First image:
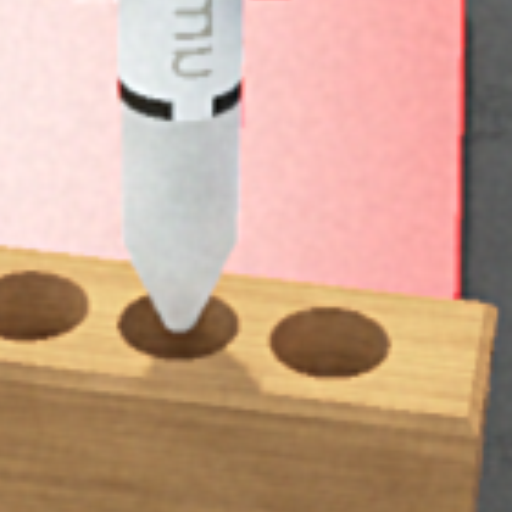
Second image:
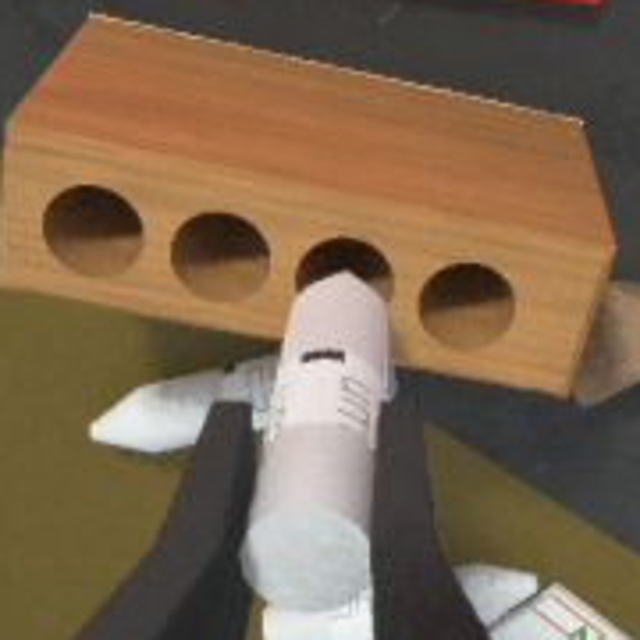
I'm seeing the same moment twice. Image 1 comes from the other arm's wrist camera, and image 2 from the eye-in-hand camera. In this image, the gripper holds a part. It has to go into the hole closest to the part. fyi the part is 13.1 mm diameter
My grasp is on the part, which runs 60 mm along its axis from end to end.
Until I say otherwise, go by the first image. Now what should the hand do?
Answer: It's lined up and straight, so push it straight in.

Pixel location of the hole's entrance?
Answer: (178, 323)

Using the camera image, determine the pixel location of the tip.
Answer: (179, 322)

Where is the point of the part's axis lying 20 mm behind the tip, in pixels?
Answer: (180, 171)

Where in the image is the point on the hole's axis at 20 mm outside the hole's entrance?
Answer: (180, 173)

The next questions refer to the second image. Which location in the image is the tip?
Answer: (345, 282)

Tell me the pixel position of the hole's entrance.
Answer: (344, 282)

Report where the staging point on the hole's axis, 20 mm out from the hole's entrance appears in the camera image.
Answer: (335, 355)

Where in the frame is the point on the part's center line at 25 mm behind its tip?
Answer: (332, 375)

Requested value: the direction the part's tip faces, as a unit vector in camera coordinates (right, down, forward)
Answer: [0.01, -0.51, 0.86]

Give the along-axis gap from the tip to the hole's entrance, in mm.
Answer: 0

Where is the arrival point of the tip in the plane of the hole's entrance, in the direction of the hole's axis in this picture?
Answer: (345, 282)

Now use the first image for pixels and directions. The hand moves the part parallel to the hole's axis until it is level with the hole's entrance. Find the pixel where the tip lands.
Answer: (179, 323)
